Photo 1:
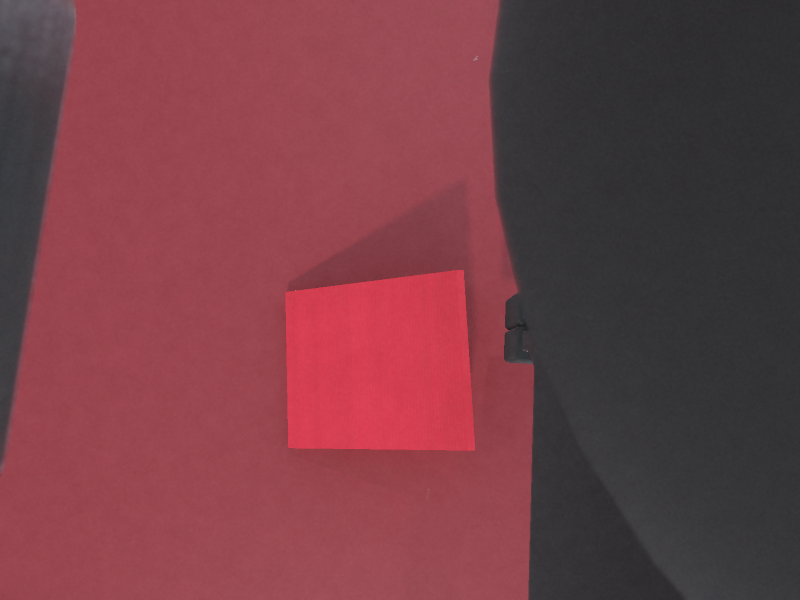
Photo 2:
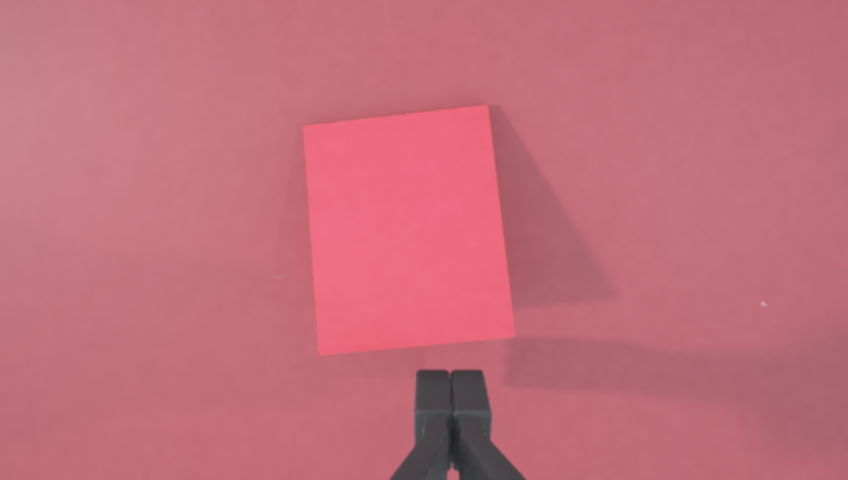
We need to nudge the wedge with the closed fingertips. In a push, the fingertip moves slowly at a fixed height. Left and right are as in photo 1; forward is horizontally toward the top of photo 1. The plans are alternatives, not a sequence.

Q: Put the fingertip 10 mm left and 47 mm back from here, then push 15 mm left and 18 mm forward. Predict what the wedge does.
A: It slides along with almost no turn.

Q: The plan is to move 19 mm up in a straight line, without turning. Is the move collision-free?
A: Yes

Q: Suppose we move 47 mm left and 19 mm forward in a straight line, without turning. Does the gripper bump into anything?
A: Yes

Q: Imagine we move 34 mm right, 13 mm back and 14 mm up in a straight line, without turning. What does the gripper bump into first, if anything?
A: Nothing

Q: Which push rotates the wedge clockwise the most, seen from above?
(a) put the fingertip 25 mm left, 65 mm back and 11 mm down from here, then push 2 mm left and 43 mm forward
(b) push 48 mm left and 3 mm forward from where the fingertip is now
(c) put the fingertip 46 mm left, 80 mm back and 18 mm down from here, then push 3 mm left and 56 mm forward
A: (c)
